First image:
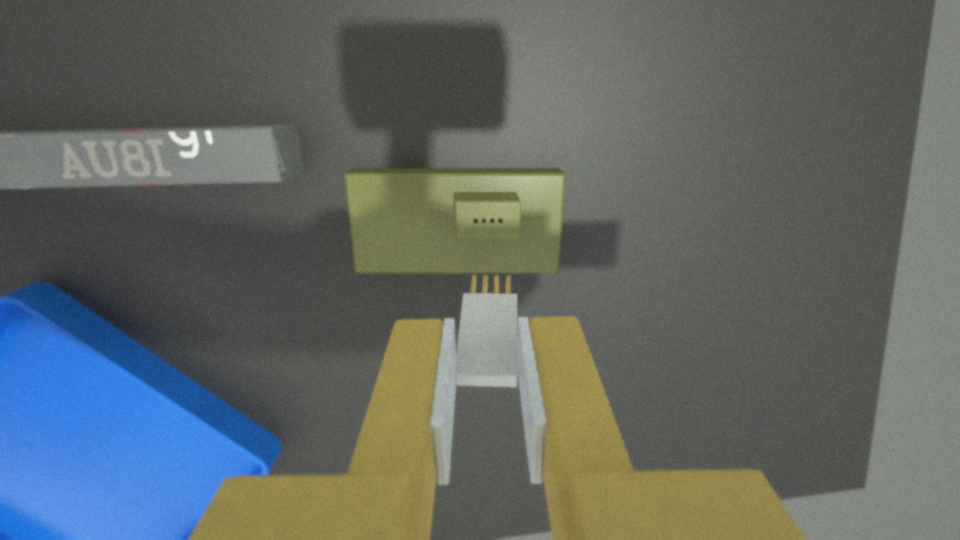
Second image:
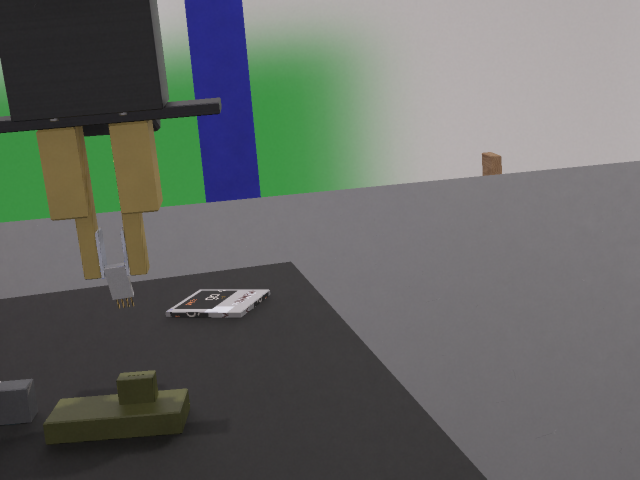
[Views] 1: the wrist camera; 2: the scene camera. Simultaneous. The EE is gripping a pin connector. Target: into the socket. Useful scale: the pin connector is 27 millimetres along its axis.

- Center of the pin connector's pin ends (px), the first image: [491, 276]
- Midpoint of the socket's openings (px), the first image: [488, 221]
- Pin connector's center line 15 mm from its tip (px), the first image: [488, 328]
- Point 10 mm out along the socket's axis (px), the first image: [488, 230]
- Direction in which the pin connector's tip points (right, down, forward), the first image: [0.06, -0.66, 0.75]
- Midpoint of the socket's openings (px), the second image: [136, 375]
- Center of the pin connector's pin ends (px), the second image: [126, 307]
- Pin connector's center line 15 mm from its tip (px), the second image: [119, 284]
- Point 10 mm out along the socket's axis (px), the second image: [133, 357]
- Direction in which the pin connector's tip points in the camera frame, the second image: [0.12, 0.84, 0.53]
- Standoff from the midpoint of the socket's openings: 40 mm
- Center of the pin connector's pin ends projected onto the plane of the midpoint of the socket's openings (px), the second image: [135, 376]
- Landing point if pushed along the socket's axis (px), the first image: [488, 228]
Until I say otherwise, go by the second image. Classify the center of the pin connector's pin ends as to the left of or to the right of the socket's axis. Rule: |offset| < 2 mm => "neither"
neither
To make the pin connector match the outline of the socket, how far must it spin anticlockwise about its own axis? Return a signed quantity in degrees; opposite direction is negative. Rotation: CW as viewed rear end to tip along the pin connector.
-2
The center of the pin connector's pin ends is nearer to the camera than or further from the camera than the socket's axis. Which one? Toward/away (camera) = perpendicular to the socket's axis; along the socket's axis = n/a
Nearer
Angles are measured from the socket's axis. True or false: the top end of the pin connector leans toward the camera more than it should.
True
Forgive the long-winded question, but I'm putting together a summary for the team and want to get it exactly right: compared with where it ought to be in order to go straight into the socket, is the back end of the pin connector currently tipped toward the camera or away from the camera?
Toward
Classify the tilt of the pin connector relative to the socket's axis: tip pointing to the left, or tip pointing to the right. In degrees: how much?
7 deg right
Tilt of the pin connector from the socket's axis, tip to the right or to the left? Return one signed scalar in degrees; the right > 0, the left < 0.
7
